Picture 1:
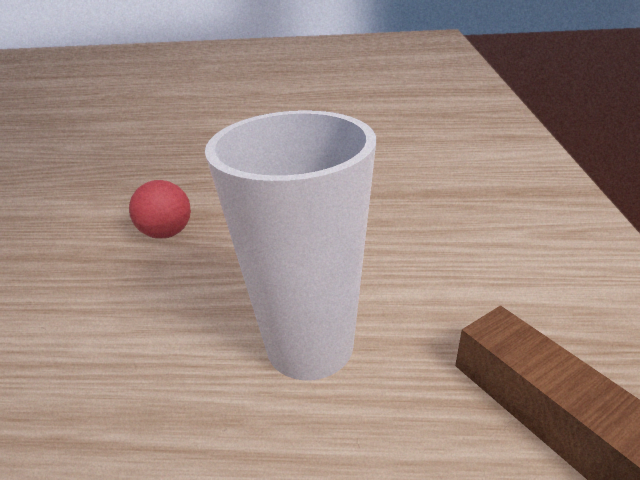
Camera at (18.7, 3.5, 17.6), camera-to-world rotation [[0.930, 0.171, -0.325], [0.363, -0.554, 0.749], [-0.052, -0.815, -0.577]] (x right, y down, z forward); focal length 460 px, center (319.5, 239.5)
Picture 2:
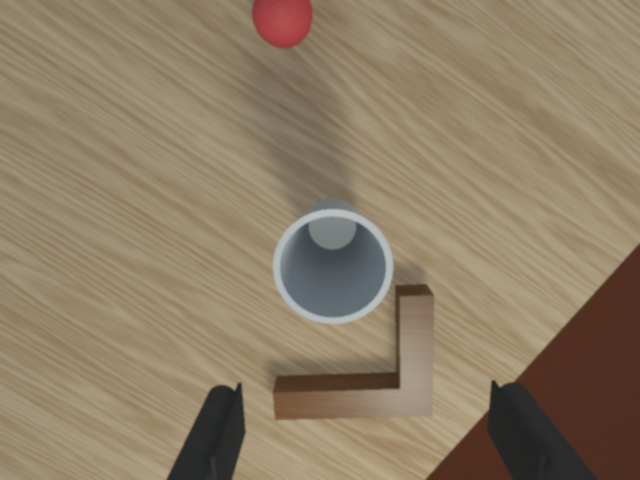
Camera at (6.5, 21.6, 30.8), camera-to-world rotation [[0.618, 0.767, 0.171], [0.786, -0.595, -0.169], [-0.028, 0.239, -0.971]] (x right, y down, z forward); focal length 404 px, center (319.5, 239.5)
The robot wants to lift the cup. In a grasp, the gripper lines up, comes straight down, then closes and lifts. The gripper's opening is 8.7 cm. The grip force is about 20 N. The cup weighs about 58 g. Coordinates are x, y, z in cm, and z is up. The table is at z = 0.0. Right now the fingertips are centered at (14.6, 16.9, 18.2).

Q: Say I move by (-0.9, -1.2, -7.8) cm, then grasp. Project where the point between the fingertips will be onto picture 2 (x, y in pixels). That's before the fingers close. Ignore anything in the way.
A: (325, 315)

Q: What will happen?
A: It slips out as the fingers close.

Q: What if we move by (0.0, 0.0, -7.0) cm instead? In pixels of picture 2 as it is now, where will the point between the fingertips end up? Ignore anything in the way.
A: (354, 321)

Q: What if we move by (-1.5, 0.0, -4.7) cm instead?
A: (337, 319)

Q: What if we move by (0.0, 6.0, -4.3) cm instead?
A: (468, 271)
